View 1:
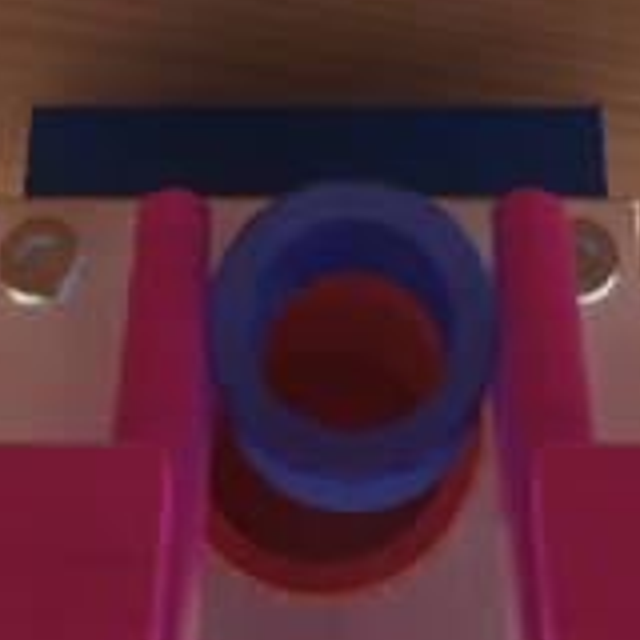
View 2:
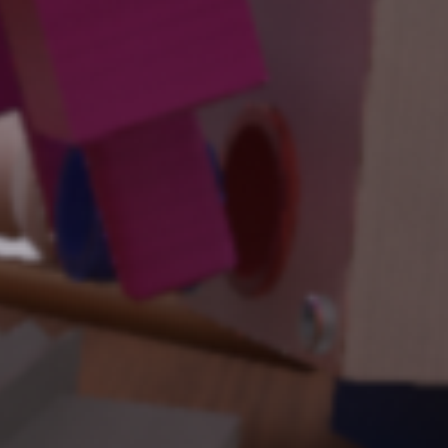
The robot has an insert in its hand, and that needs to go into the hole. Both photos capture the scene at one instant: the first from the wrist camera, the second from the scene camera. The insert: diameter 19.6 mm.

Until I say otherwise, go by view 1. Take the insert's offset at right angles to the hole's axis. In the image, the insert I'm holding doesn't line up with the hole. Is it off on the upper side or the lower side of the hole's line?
upper

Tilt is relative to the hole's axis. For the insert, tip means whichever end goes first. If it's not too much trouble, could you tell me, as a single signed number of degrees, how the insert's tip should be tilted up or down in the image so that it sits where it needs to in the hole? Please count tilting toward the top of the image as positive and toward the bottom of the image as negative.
-2°

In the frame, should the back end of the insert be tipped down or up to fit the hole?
up
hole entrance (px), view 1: (322, 419)
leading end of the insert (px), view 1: (351, 367)
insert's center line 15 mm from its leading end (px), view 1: (351, 323)
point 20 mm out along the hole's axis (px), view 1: (318, 357)
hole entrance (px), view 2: (247, 200)
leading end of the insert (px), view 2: (192, 214)
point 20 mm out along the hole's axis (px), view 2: (98, 191)
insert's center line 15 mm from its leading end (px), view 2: (81, 203)
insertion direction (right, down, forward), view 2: [0.97, 0.06, 0.25]
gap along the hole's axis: 6.4 mm
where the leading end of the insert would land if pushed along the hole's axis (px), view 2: (239, 216)
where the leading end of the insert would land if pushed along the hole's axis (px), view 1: (351, 386)
